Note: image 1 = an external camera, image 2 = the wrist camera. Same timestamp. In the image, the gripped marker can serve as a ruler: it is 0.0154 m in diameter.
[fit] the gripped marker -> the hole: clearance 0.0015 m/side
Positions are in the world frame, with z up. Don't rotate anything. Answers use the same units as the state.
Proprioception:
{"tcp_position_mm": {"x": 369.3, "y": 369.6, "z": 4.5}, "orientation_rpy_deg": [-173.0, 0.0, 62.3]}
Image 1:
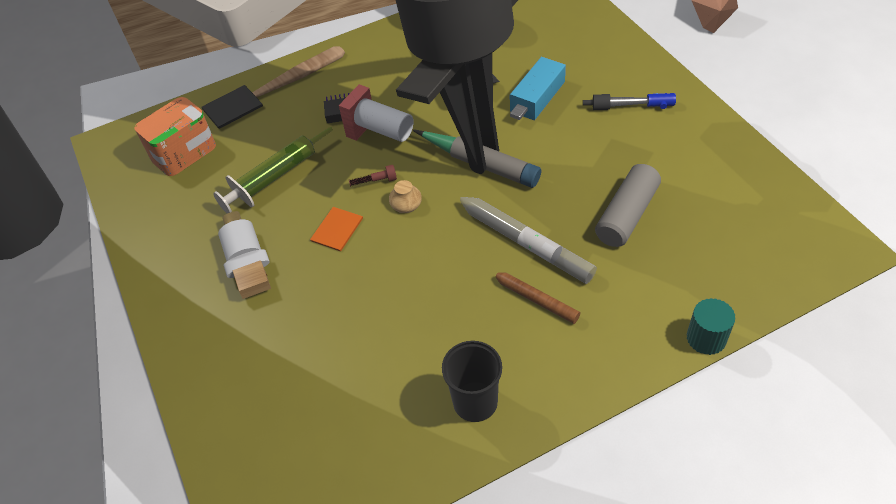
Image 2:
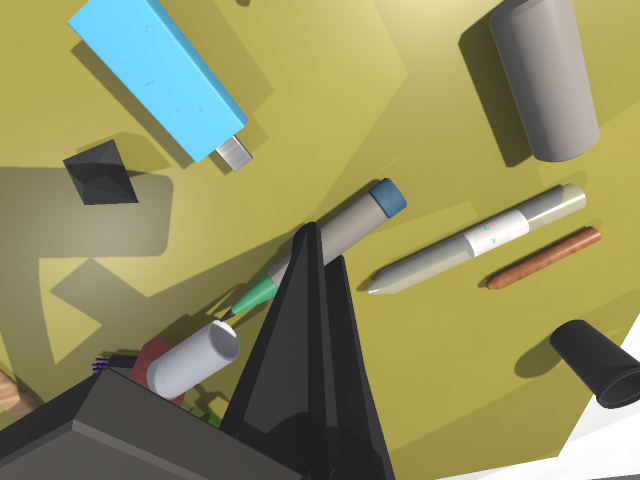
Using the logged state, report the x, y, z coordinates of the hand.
{"x": 369.3, "y": 369.6, "z": 4.5}
